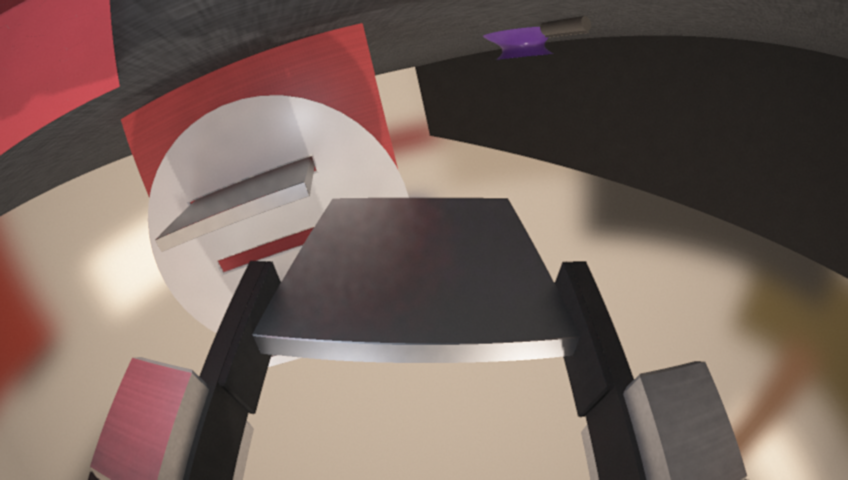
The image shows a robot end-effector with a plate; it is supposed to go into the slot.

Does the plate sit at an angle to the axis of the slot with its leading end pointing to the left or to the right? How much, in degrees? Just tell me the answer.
right, 16°
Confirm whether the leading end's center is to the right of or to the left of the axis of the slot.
right
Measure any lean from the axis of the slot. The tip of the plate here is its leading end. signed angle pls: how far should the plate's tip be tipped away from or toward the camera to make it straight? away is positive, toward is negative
+5°
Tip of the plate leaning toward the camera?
Yes
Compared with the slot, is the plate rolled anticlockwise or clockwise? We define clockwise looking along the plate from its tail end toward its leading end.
clockwise
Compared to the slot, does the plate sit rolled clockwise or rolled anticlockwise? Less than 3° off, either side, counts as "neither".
clockwise
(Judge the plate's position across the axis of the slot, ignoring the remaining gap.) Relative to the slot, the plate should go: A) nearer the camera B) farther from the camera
B
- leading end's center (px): (420, 204)
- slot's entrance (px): (274, 248)
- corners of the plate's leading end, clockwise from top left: (332, 198), (507, 197), (506, 211), (334, 211)
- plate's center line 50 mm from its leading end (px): (416, 304)
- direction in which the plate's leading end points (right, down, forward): [0.00, -0.48, 0.88]
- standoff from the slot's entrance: 38.7 mm
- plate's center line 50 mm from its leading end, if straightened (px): (485, 284)
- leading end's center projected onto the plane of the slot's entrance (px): (396, 176)
